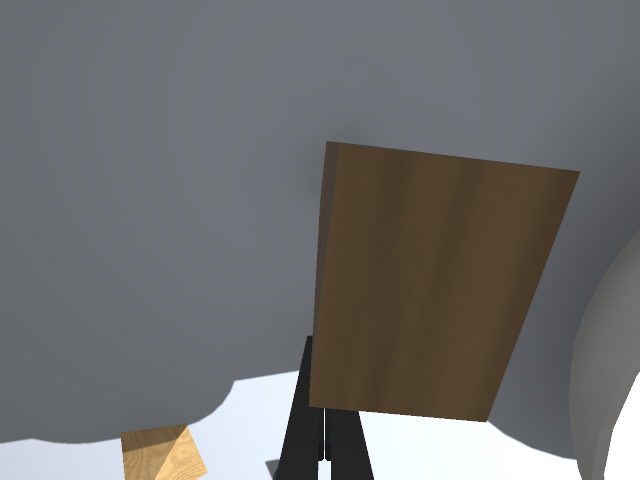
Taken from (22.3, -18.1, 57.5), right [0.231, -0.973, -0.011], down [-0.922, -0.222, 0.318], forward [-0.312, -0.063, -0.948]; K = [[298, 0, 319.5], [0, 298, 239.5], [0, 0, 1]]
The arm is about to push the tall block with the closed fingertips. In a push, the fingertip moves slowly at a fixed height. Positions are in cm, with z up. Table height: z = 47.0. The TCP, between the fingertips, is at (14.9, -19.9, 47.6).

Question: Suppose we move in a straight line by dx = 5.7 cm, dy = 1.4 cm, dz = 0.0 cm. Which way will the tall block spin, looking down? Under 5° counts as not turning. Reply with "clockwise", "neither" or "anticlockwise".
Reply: clockwise

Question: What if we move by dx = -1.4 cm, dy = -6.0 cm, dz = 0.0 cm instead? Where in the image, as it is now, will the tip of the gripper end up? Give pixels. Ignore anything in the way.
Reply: (454, 398)
